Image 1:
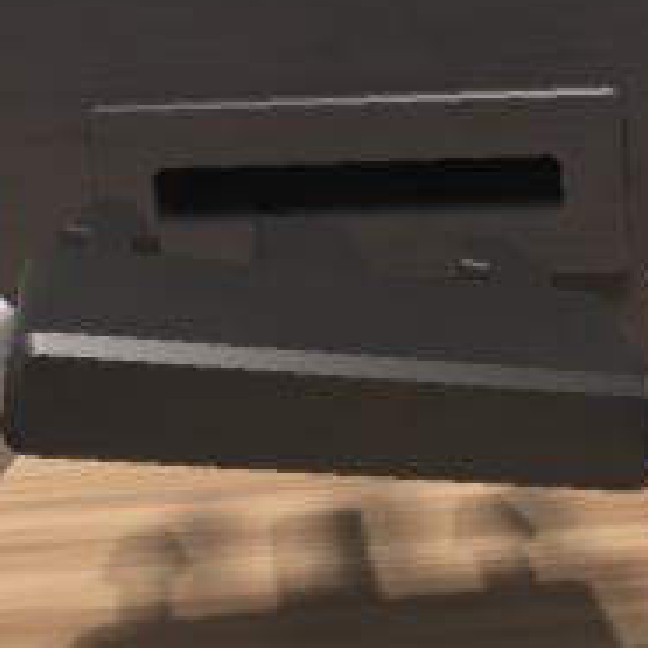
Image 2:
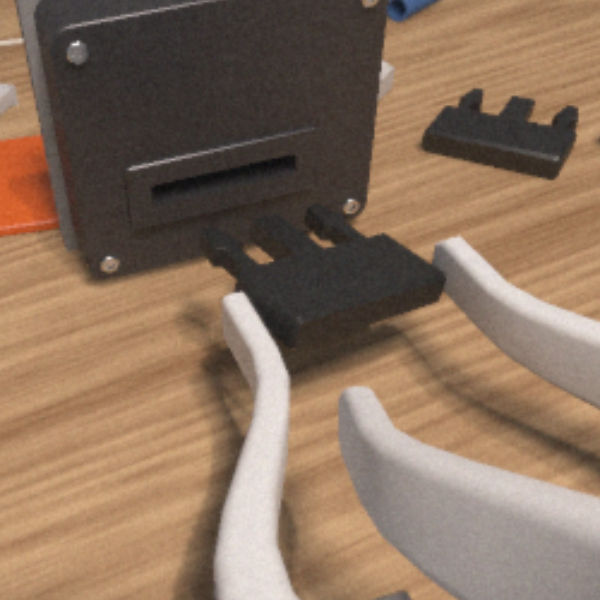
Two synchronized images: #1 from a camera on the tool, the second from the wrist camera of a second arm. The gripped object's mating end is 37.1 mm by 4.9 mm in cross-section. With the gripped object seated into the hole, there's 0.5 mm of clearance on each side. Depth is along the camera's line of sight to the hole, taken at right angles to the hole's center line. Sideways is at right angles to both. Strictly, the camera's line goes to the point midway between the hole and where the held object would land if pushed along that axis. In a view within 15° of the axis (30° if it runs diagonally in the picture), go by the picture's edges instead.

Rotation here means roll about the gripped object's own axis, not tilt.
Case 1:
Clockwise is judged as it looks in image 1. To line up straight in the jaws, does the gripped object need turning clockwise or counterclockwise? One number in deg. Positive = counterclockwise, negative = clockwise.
12
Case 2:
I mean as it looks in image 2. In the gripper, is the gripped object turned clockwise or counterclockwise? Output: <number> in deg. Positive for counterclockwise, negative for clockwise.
-12
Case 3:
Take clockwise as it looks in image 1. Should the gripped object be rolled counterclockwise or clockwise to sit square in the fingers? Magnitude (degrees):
Counterclockwise, 12°
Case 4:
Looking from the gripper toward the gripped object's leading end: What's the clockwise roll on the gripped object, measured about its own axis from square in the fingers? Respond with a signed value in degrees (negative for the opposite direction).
12
